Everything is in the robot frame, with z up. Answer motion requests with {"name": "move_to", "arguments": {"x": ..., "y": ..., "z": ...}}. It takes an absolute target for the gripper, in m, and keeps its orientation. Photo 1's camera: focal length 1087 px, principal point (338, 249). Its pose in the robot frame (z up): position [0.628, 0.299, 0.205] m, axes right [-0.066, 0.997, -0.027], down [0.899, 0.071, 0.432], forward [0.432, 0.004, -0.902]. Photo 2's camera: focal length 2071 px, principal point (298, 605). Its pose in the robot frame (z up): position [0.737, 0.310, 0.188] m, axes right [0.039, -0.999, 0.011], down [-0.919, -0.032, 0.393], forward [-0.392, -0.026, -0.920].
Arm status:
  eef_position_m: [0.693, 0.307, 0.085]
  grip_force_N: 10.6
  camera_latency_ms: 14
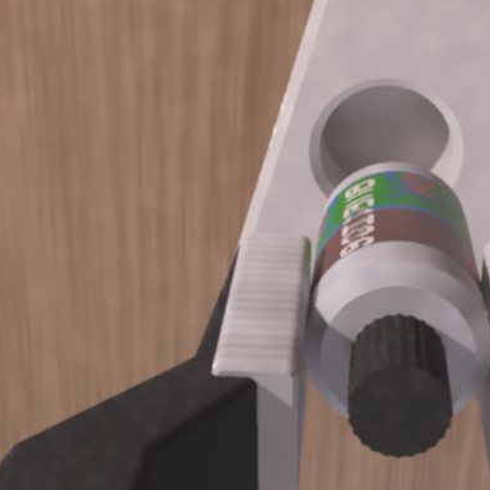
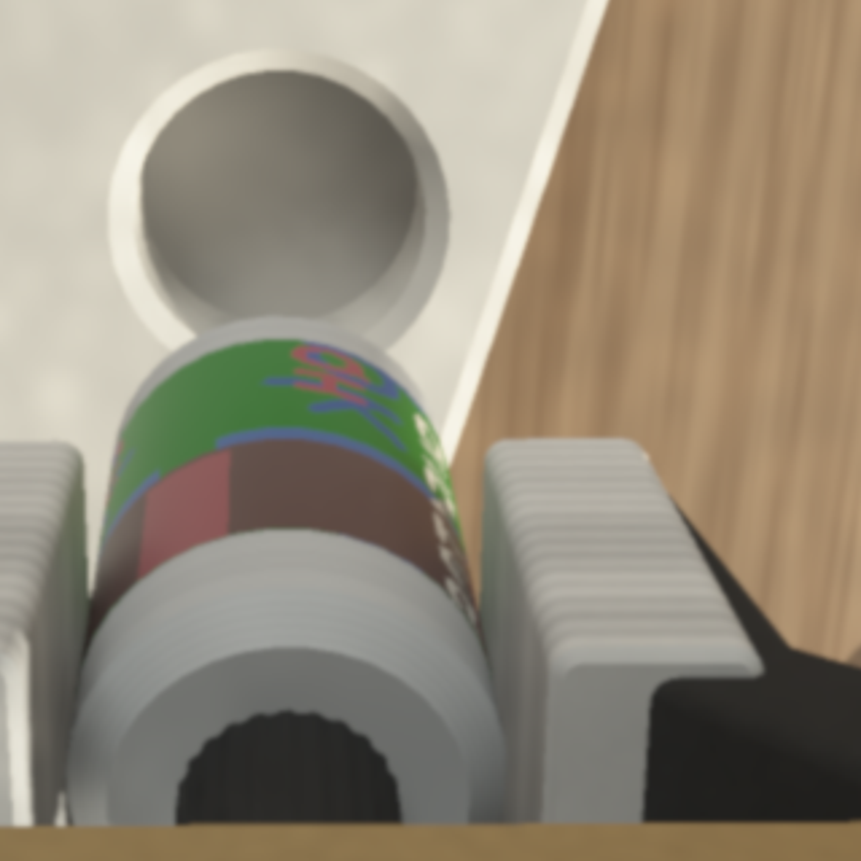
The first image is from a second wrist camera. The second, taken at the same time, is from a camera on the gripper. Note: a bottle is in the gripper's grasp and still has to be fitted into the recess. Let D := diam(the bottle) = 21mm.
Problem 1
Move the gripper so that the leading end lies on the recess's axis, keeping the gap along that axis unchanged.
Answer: {"name": "move_to", "arguments": {"x": 0.698, "y": 0.307, "z": 0.085}}
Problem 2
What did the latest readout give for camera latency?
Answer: 14 ms
